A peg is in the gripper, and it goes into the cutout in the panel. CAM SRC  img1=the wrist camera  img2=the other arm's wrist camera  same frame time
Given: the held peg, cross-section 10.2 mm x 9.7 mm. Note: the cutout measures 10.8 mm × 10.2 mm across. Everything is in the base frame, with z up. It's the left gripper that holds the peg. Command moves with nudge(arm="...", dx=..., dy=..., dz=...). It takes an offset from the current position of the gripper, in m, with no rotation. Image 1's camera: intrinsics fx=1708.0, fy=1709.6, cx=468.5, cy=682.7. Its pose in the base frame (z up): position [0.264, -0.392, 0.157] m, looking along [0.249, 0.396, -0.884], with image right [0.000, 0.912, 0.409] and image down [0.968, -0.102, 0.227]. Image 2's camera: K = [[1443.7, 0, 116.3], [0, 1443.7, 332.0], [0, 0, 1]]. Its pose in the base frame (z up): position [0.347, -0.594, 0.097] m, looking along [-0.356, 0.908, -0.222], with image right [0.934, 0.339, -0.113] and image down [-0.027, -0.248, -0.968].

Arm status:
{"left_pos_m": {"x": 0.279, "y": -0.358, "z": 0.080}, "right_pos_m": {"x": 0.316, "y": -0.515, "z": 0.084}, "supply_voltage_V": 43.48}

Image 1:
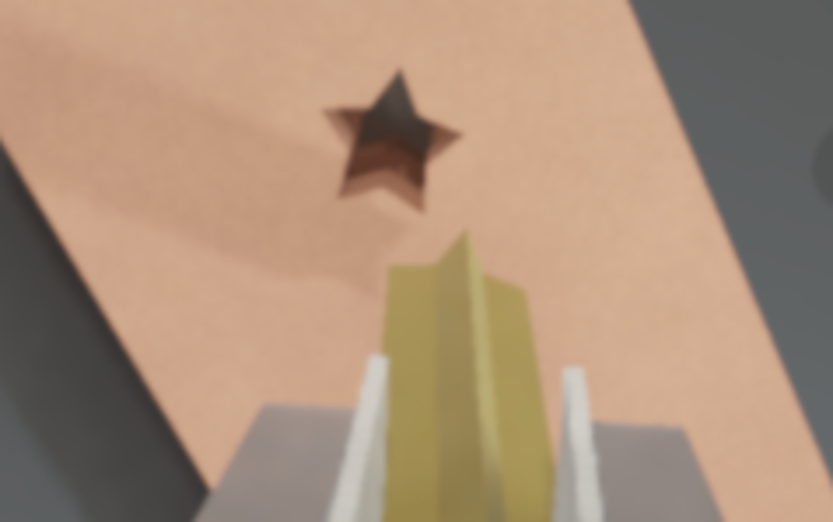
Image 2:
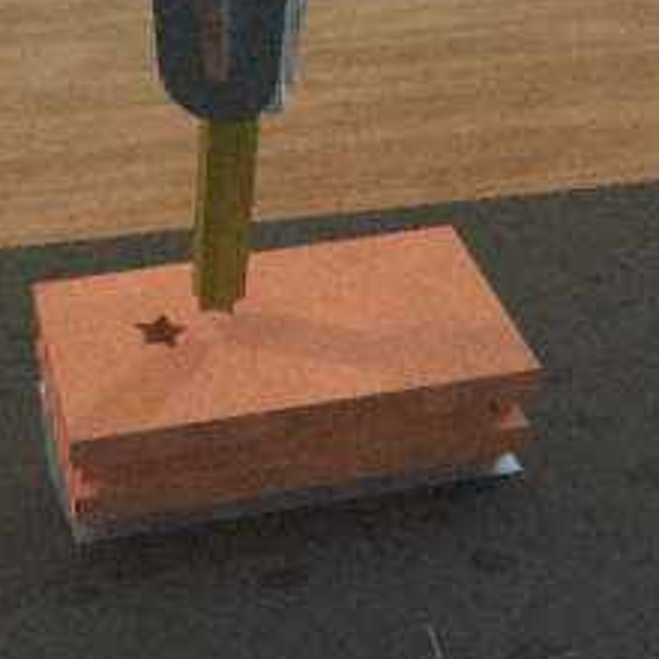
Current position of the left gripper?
{"x": 0.279, "y": -0.358, "z": 0.080}
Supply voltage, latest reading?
43.48 V
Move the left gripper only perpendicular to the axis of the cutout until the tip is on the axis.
nudge(arm="left", dx=-0.010, dy=-0.005, dz=0.000)
